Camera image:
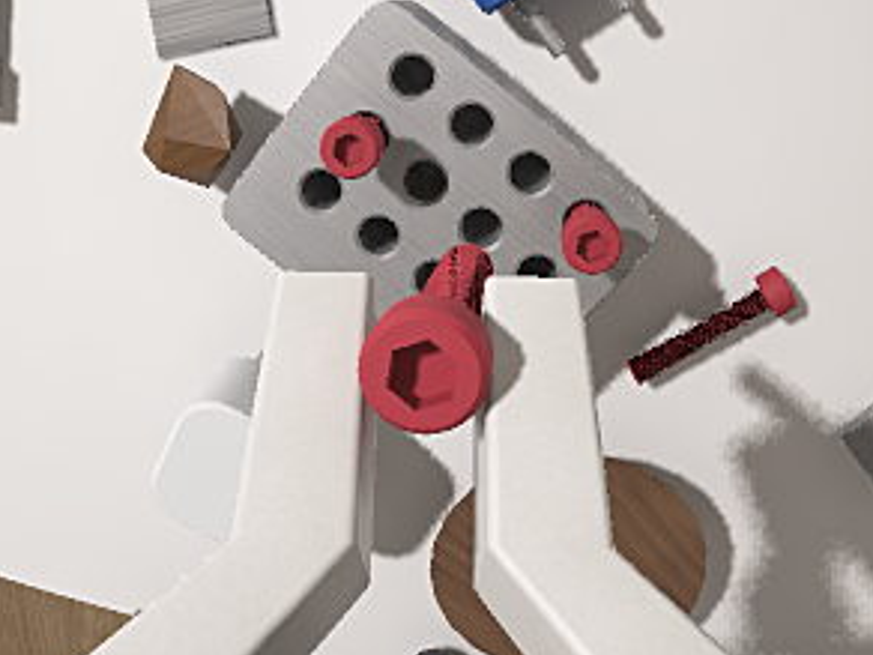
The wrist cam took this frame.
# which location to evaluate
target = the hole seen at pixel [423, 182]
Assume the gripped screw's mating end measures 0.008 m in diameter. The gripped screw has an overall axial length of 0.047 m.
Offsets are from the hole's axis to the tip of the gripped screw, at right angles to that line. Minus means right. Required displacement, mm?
13.7 mm

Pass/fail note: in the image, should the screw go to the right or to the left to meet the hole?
To the left

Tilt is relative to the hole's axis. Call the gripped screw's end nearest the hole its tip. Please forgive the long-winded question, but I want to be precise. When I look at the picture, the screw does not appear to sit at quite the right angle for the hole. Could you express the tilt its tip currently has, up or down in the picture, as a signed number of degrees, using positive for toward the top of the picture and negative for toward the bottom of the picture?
-6°

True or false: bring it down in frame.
True

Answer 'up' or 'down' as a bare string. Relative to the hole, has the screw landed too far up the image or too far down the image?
up

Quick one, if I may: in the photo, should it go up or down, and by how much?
Down, 2.3 mm
